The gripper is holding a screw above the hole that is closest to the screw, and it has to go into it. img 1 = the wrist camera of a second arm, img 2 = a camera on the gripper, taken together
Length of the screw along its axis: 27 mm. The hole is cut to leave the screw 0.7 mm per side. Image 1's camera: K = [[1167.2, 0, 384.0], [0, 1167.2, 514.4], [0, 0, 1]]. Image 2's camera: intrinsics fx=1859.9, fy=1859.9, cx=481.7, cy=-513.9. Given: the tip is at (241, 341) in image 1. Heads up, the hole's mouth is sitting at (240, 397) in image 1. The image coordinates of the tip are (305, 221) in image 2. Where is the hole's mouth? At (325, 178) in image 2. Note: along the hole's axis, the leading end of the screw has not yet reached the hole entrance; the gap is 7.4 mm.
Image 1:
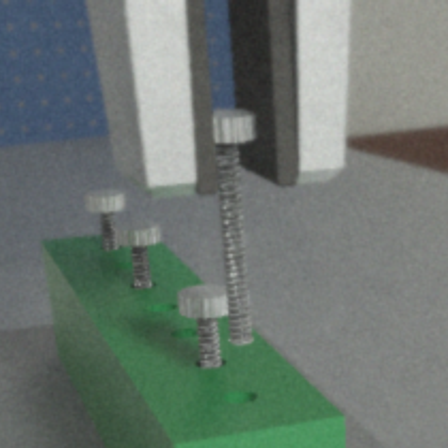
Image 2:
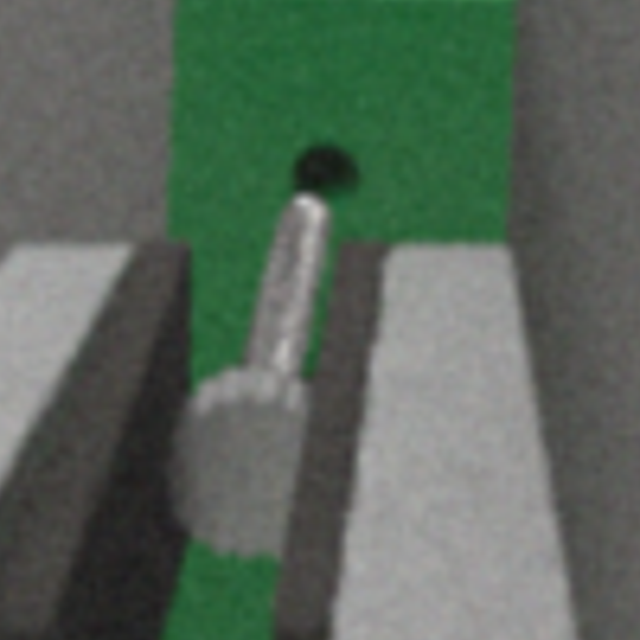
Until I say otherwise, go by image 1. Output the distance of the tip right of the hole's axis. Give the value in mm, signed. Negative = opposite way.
+0.6
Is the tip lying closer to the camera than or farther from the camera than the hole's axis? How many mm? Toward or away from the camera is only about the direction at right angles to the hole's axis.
closer, 0.2 mm
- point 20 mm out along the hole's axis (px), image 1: (228, 240)
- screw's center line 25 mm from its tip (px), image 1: (225, 132)
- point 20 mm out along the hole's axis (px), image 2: (292, 328)
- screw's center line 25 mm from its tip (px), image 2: (252, 450)
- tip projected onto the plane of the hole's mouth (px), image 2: (316, 172)
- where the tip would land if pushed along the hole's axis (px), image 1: (245, 397)
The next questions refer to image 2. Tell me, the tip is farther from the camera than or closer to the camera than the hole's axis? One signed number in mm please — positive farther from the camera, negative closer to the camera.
-0.2
